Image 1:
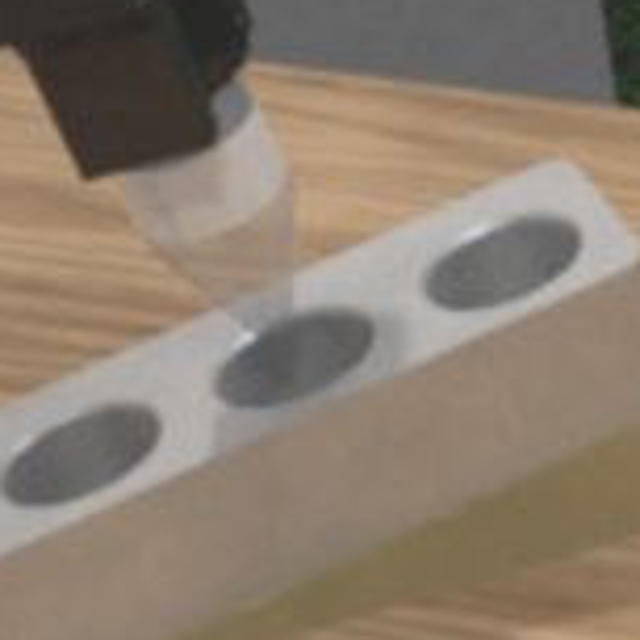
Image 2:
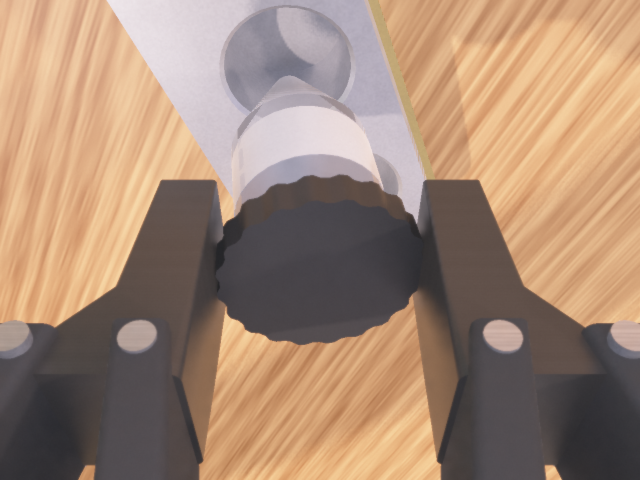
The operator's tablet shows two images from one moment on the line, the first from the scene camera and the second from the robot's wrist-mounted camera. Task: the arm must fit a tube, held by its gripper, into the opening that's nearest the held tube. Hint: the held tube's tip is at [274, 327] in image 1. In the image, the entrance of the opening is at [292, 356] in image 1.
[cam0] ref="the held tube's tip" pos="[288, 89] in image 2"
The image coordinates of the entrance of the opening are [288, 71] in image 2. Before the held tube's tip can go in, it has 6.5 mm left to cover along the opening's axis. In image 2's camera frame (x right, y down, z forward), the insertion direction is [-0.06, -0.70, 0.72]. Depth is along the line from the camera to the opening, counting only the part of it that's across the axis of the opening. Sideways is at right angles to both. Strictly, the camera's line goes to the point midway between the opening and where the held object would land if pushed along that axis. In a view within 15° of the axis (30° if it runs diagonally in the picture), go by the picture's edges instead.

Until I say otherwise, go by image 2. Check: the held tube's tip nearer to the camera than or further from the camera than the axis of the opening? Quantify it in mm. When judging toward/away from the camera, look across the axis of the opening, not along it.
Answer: 1 mm further

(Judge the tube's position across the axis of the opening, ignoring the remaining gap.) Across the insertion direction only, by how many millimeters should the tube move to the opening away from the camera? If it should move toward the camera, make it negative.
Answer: -1 mm

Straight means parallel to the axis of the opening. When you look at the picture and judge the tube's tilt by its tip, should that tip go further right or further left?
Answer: The tip should go further right.

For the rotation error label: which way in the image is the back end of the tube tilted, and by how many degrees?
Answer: Right, 4°

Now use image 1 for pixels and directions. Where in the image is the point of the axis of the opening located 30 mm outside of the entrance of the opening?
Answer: [228, 213]

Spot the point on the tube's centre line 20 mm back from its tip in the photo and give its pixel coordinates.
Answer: [231, 236]

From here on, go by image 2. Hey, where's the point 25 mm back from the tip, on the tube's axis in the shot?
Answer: [300, 154]

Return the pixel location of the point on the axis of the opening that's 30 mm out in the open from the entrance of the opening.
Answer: [291, 147]

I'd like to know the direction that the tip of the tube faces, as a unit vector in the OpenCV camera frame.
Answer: [-0.13, -0.69, 0.71]

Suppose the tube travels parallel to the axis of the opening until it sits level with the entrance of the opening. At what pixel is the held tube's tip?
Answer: [288, 74]

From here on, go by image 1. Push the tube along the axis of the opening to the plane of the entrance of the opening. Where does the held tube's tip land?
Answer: [288, 357]
